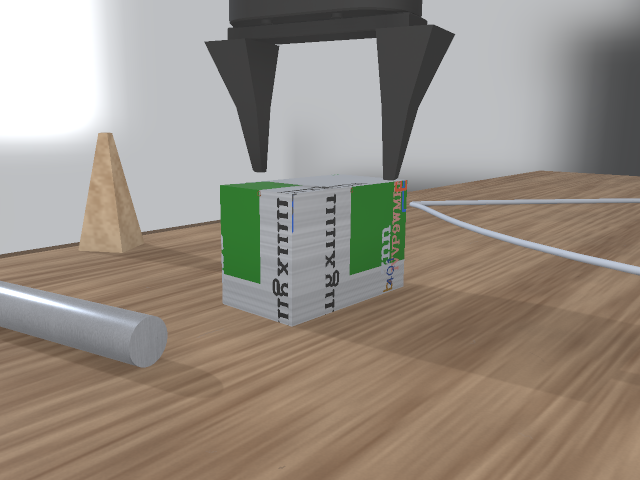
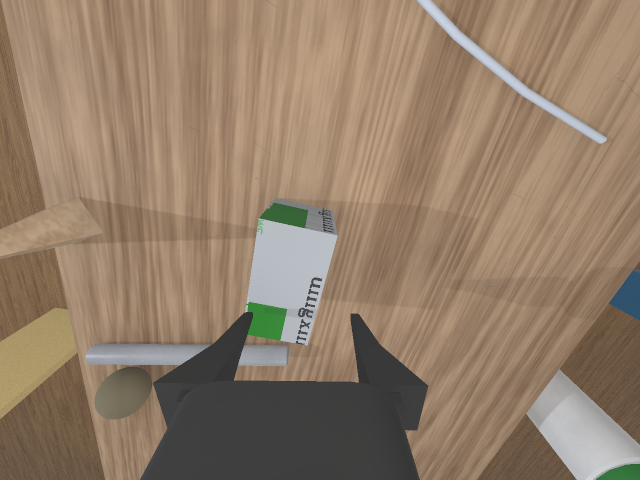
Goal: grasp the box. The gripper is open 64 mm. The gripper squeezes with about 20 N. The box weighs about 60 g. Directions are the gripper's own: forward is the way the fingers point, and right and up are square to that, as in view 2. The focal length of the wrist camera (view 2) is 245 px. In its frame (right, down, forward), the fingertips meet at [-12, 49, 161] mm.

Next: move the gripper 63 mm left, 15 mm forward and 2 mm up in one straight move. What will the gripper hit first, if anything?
The box

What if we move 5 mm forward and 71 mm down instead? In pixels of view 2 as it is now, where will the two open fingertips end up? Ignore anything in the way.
[262, 384] and [344, 385]

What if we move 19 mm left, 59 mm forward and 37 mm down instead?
[251, 305] and [319, 306]
